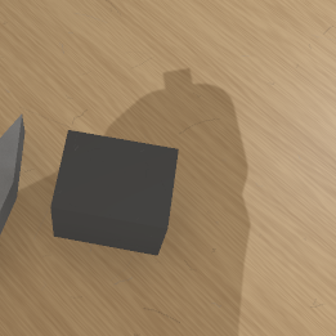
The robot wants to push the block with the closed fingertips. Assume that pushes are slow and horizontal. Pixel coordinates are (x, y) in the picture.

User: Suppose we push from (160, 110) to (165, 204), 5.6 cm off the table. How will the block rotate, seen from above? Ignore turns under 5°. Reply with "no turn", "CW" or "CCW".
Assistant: CW
